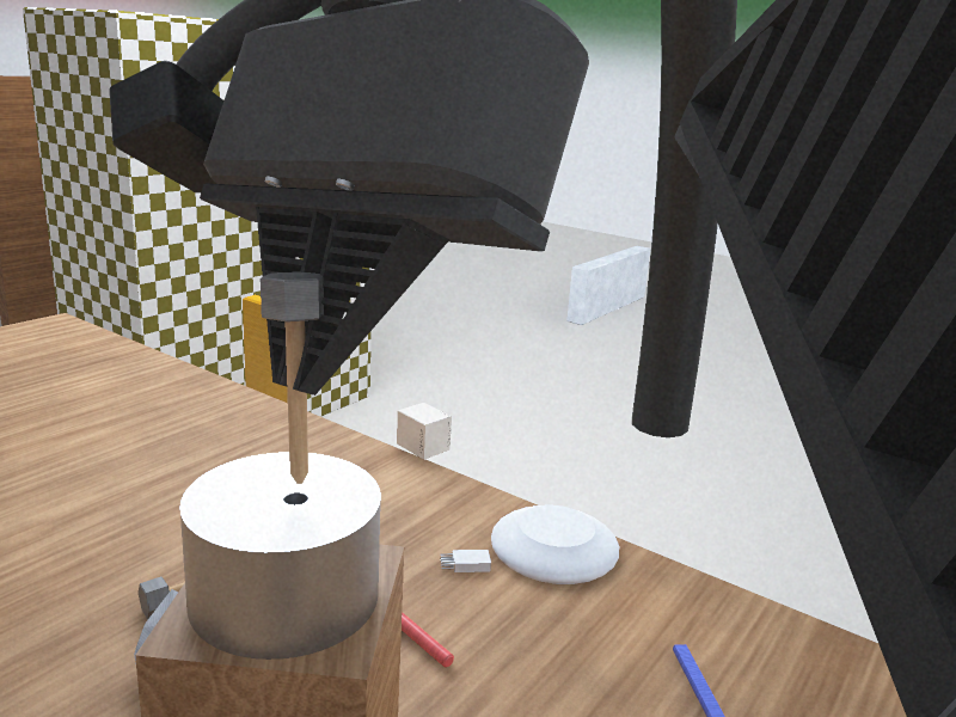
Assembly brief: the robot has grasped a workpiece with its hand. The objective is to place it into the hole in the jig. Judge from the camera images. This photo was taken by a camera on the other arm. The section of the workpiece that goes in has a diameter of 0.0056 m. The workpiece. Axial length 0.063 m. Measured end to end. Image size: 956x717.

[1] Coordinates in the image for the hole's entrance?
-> [295, 498]

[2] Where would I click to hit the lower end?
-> [299, 483]

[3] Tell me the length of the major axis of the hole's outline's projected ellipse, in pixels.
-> 24 px

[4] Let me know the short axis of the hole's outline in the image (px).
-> 12 px

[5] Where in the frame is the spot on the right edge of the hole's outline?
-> [307, 498]

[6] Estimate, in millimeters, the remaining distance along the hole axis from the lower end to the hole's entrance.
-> 5.3 mm

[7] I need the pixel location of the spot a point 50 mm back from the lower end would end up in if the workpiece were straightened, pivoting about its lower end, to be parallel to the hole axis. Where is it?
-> [297, 325]

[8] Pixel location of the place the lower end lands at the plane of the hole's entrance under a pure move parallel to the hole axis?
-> [299, 498]

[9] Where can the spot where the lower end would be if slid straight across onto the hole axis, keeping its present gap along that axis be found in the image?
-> [295, 483]

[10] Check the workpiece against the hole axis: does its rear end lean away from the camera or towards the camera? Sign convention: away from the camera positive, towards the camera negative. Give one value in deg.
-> 8

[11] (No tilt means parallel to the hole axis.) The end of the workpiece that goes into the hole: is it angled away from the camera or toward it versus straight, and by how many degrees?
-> Toward the camera, 8°
